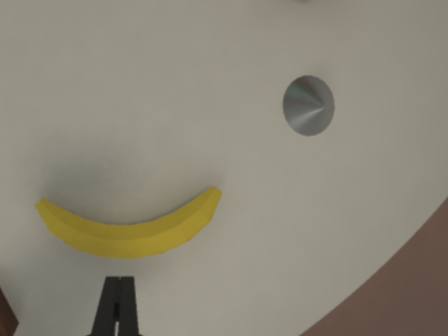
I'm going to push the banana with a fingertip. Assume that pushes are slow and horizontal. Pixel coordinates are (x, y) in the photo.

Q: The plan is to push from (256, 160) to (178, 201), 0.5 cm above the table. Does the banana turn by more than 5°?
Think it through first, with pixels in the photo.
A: In the photo, it goes mostly left.
The center of mass is at (129, 231).
The push's line passes through the center of mass.
Pushing left, through the center of mass, slides it with almost no turn.
Answer: No.
